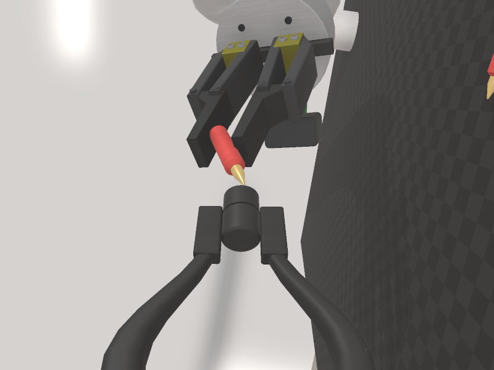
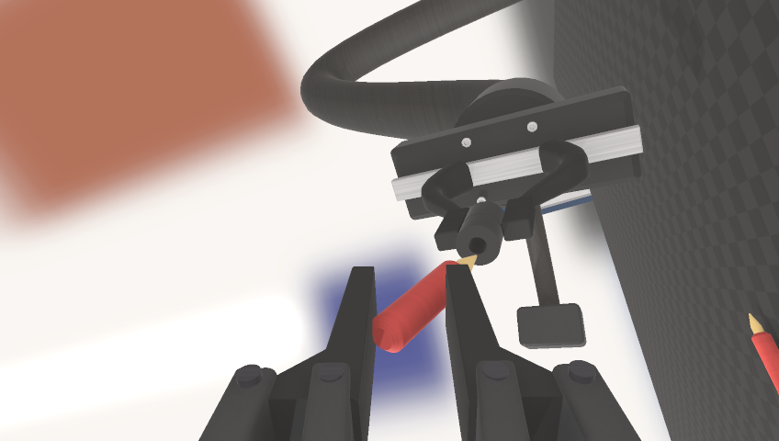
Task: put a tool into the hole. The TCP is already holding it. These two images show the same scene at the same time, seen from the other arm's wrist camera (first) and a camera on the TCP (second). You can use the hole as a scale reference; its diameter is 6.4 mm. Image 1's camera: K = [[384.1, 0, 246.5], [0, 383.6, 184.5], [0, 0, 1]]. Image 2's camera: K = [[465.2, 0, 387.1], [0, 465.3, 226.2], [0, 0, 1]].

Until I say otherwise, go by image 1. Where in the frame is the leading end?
[244, 184]
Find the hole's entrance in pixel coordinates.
[241, 198]
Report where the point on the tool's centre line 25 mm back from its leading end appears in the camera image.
[229, 156]
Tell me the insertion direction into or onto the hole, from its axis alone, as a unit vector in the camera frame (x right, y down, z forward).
[0.00, 0.66, -0.75]
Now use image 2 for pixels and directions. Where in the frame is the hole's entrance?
[477, 245]
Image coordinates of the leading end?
[475, 256]
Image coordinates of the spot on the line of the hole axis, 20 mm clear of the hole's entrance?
[467, 273]
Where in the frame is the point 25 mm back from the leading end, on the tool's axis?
[436, 290]
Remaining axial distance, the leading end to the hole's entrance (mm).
10.0 mm
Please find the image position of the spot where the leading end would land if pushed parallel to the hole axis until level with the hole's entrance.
[480, 242]
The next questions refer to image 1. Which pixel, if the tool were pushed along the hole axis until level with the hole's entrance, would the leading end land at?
[244, 199]
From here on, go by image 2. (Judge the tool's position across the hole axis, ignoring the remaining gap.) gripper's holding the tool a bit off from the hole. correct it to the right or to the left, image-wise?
to the left
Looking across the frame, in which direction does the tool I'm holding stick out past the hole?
To the right.
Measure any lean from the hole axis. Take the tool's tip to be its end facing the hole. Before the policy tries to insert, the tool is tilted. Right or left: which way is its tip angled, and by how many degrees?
Right, 17 degrees
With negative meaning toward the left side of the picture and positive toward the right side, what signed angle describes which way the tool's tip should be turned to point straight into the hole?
-17°
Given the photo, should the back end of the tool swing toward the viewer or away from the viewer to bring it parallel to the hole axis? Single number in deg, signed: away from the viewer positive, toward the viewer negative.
-5
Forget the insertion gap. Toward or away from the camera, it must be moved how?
Away from the camera
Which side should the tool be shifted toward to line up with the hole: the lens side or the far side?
the far side
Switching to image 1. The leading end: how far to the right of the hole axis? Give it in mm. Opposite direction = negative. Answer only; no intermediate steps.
+1.2
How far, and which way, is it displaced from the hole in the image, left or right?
1.2 mm right
